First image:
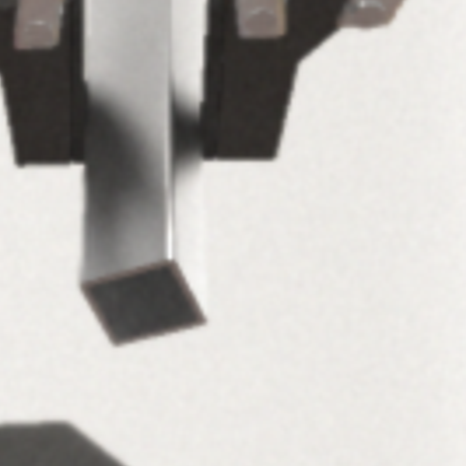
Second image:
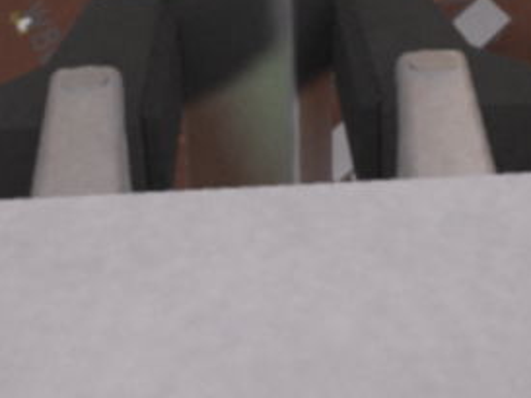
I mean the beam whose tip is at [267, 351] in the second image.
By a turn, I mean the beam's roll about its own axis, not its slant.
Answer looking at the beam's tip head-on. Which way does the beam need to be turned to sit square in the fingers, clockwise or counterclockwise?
Clockwise

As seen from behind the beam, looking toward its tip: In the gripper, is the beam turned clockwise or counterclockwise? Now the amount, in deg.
Clockwise, 21°

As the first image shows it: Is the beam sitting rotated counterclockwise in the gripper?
Yes
